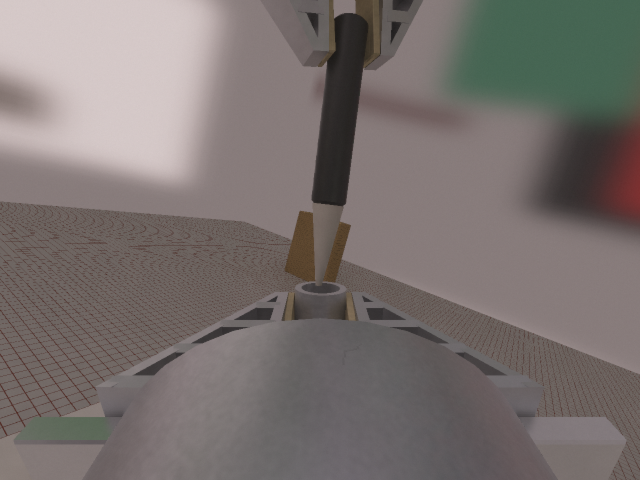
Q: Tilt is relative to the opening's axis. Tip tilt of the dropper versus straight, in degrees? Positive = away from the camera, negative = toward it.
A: -2°
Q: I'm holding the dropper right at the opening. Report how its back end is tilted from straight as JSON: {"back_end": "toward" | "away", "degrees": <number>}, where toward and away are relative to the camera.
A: {"back_end": "away", "degrees": 2}
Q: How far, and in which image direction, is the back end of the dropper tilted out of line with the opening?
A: 5° to the right
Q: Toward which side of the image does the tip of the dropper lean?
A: Left
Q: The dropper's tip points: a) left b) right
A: a
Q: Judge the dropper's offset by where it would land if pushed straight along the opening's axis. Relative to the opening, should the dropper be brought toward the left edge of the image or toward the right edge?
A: It should be brought toward the right edge.
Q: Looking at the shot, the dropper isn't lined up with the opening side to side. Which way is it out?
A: Left
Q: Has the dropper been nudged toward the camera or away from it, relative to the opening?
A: Away from it
